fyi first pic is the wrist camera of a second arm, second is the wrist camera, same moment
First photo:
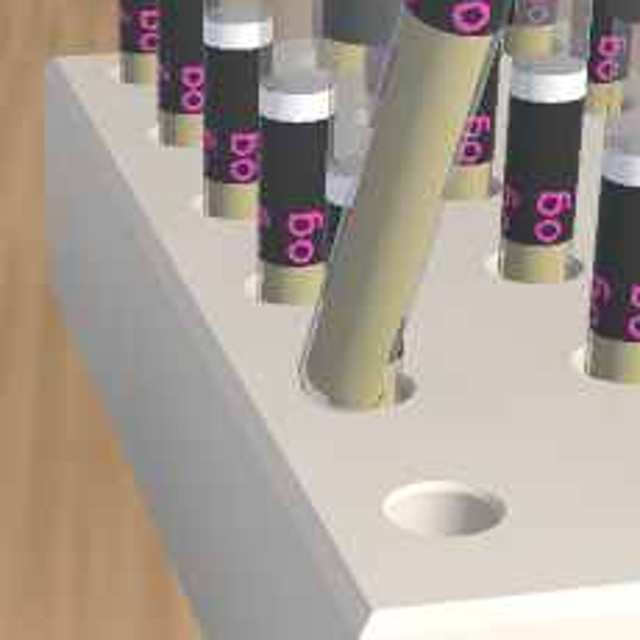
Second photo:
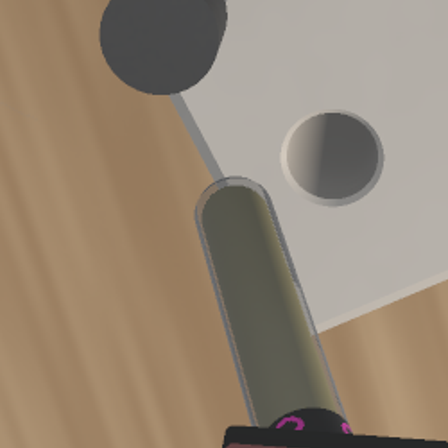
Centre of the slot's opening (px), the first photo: [444, 508]
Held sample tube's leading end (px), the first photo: [339, 386]
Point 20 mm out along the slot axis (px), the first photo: [455, 303]
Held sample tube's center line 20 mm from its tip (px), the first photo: [395, 203]
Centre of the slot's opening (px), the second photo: [332, 158]
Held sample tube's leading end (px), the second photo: [231, 206]
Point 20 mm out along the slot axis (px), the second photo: [323, 226]
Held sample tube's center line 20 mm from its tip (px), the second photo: [266, 319]
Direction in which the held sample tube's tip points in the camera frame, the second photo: [-0.16, -0.57, 0.81]
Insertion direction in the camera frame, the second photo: [0.09, -0.40, 0.91]
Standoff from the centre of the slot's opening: 11.7 mm
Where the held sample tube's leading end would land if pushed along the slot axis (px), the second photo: [241, 168]
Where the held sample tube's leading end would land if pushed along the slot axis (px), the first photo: [335, 503]

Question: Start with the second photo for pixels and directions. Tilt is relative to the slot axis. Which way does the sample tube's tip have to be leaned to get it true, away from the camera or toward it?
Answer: Away

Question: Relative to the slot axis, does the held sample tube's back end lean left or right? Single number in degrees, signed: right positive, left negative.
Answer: +16.2

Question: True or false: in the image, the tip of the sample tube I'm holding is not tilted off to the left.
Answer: False

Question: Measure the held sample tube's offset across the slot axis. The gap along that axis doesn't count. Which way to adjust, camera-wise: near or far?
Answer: Near.

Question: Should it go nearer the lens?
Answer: Yes
